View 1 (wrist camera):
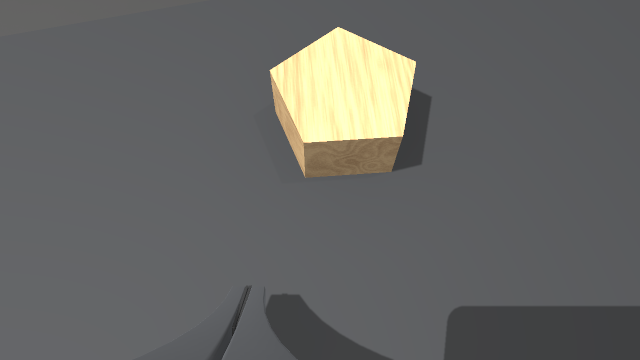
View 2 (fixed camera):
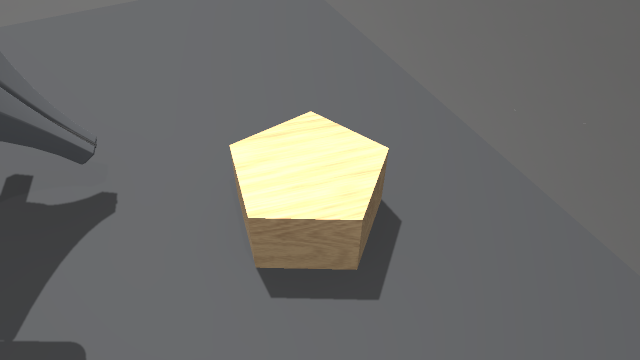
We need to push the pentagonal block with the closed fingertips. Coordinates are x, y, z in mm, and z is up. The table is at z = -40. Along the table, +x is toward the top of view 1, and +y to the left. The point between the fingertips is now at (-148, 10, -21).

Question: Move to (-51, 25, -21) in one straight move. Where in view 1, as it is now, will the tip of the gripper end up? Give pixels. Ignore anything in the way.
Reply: (230, 57)

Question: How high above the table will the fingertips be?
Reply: 19 mm

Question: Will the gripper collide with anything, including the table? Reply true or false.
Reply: false
